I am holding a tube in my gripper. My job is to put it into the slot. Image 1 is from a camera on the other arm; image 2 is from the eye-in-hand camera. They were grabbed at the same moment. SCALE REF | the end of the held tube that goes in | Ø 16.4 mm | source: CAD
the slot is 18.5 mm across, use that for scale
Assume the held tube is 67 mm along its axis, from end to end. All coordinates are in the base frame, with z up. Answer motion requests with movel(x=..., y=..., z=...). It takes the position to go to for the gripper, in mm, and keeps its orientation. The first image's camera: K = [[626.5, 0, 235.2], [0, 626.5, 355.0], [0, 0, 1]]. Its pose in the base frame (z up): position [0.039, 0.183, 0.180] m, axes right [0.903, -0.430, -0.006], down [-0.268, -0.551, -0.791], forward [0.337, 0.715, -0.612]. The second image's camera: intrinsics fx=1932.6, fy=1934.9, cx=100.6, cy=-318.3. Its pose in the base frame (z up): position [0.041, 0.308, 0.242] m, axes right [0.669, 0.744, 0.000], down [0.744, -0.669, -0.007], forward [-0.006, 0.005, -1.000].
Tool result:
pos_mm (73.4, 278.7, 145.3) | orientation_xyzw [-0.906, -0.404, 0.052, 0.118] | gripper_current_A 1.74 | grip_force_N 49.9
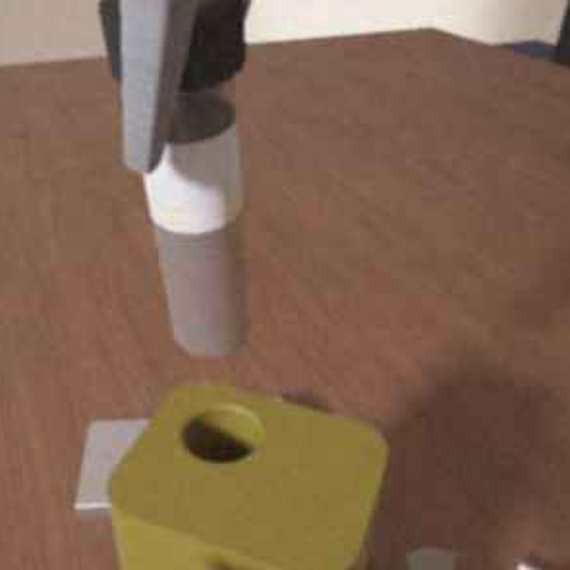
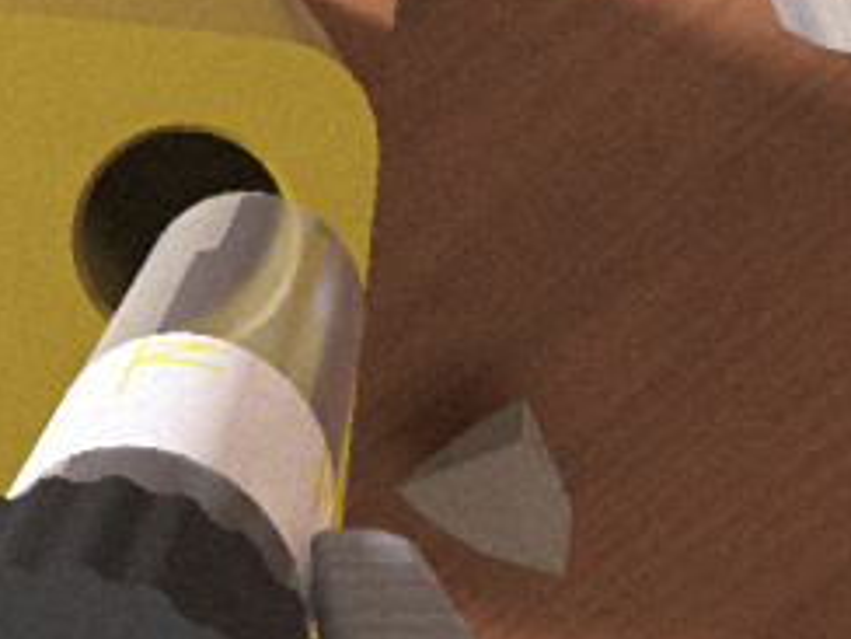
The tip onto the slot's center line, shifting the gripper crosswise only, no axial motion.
movel(x=73.0, y=273.9, z=145.3)
